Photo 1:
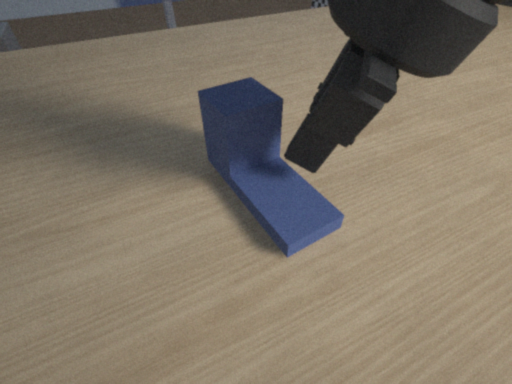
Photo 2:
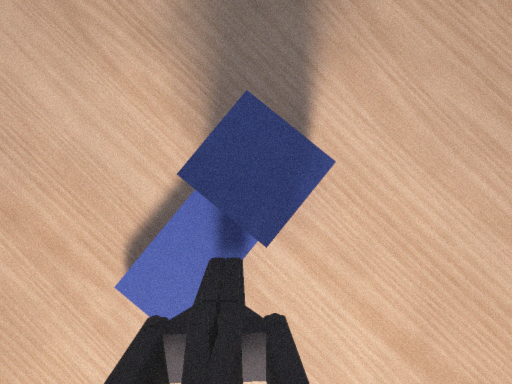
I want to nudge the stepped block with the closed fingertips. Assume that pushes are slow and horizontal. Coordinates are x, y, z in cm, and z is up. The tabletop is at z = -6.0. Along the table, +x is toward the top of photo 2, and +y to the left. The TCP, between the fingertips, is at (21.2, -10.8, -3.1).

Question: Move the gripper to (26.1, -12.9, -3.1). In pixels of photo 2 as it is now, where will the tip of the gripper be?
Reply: (269, 180)

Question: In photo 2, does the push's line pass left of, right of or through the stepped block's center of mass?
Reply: Right of it

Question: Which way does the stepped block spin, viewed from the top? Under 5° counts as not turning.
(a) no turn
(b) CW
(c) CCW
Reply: c

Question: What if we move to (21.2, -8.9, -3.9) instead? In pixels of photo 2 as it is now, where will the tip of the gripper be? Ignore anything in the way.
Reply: (193, 275)

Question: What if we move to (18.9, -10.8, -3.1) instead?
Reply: (226, 325)

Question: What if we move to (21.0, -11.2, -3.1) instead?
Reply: (234, 282)

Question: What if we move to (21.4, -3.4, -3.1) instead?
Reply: (78, 274)

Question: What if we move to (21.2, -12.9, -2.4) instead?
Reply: (269, 282)

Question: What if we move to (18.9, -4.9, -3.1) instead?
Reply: (107, 326)

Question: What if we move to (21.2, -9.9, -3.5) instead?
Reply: (211, 277)

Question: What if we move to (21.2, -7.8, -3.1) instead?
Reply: (167, 279)
